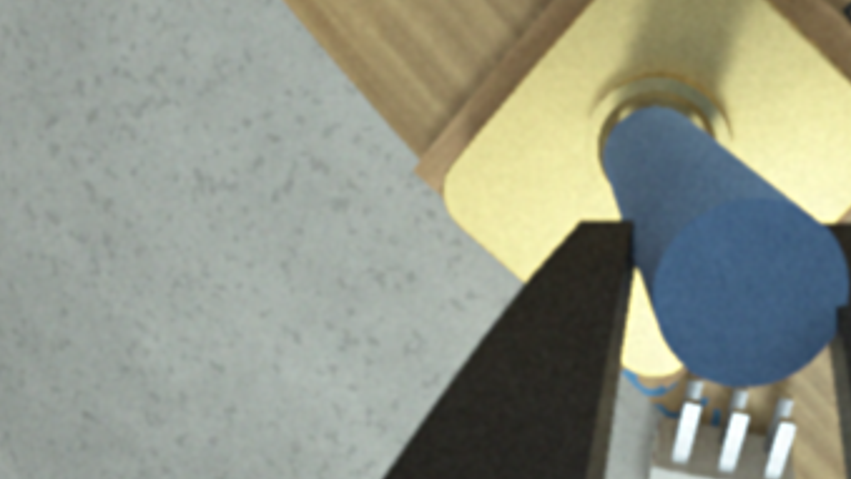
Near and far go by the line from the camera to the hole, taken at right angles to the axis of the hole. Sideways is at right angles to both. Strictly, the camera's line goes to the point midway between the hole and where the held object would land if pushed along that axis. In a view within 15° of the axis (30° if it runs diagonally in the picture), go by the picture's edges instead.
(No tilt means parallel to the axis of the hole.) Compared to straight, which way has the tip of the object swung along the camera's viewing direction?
Away from the camera
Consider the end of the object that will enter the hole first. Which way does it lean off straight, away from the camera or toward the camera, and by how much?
Away from the camera, 9.7°
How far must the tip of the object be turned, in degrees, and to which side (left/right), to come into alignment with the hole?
9.4 degrees, right
